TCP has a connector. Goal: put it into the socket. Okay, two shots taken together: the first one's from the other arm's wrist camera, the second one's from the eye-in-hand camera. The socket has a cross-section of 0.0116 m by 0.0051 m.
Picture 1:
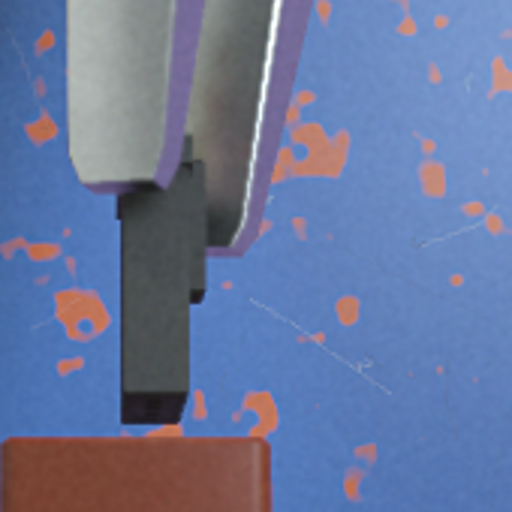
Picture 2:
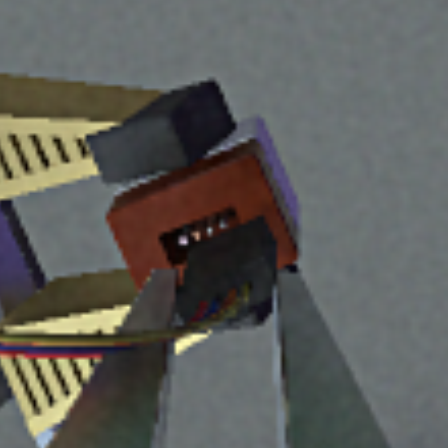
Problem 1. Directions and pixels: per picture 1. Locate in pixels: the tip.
(153, 411)
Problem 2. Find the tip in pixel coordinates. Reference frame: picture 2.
(233, 244)
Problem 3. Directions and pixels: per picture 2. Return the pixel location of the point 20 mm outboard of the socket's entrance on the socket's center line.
(189, 291)
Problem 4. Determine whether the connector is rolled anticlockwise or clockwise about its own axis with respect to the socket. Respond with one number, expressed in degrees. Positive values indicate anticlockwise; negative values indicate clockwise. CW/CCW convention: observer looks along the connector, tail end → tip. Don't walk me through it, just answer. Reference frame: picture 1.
2
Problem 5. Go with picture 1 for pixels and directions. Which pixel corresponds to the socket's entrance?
(135, 466)
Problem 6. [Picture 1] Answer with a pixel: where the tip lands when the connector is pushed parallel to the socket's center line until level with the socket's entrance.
(153, 476)
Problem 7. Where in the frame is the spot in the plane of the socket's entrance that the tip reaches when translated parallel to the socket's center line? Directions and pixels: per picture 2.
(235, 232)
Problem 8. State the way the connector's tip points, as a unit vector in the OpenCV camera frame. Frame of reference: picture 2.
[0.04, -0.09, 1.00]
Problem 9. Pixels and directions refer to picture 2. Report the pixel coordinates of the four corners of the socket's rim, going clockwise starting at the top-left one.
(157, 235), (233, 204), (247, 237), (171, 268)
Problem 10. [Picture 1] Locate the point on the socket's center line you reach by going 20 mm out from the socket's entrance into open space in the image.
(135, 180)
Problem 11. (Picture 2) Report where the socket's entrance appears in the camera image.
(202, 236)
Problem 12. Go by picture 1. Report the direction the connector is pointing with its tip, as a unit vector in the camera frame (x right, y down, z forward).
[0.00, 1.00, -0.09]
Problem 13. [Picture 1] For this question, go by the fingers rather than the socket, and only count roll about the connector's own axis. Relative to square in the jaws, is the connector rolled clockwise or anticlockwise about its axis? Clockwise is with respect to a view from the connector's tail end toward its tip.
anticlockwise
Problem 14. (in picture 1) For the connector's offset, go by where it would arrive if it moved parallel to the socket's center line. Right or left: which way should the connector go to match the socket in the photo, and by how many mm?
Left, 1.2 mm
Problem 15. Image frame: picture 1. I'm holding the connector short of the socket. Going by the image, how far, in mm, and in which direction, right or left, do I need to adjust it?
1.2 mm, left
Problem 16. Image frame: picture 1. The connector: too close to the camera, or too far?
Too far
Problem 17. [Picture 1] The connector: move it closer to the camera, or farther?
Closer
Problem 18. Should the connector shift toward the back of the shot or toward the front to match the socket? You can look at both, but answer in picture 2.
Toward the back
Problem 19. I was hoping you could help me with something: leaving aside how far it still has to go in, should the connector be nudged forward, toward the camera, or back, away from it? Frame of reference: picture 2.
back
